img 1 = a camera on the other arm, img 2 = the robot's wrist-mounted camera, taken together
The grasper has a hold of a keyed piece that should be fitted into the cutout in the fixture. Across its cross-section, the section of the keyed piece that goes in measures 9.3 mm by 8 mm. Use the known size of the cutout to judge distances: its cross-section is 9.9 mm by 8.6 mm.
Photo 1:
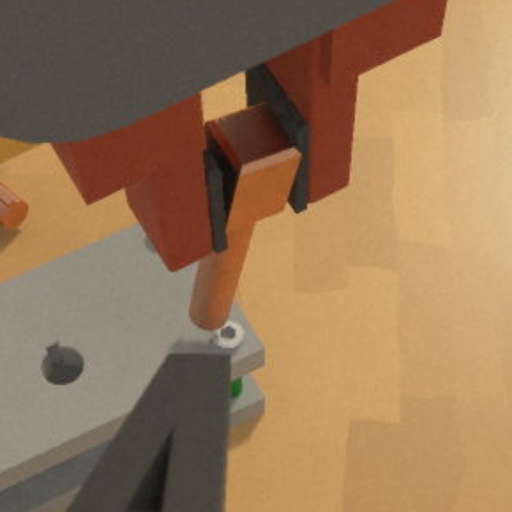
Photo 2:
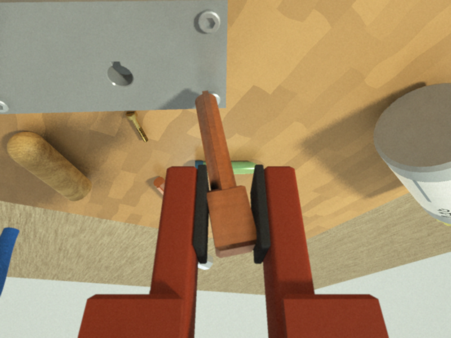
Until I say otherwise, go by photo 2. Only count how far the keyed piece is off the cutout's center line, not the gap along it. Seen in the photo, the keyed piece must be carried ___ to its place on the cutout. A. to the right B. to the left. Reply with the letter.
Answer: B
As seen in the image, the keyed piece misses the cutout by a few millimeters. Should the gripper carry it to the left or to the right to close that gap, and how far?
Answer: To the left, 30.8 mm
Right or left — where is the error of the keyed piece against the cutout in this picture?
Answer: Right
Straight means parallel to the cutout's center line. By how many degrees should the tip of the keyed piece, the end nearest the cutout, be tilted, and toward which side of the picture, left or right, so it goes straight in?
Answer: 9° to the right
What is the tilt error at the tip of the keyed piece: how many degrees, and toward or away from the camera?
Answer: 4° toward the camera
